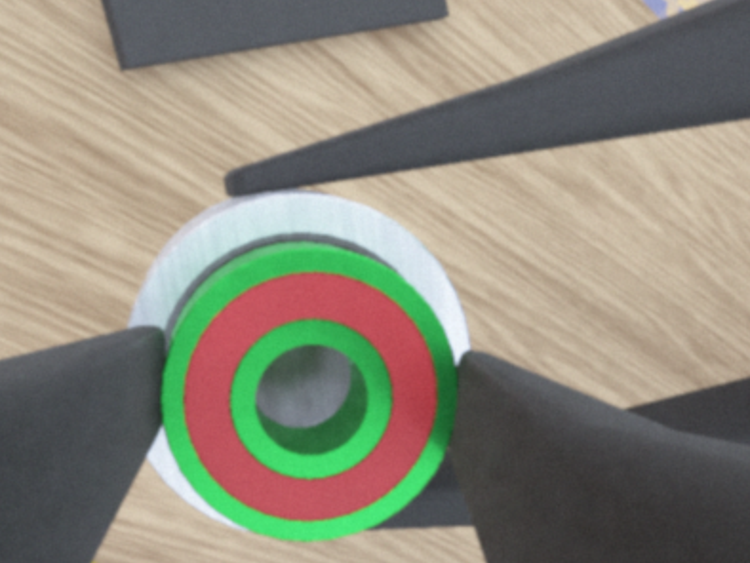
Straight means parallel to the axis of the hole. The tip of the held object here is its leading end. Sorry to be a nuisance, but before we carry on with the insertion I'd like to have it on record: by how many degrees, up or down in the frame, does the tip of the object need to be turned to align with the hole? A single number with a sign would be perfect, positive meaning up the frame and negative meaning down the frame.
+2°
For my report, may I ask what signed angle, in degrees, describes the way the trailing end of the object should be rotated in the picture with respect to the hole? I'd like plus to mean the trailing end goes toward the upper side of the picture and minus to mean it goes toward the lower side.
-2°
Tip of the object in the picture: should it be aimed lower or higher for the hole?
higher
